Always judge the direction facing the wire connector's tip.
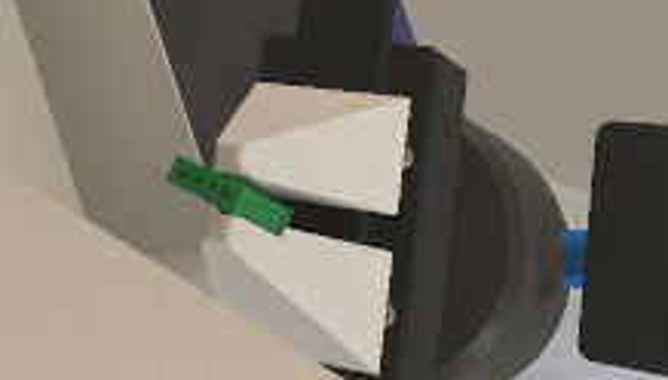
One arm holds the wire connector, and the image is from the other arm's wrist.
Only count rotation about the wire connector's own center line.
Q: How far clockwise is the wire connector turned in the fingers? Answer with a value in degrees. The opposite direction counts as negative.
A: 15.3
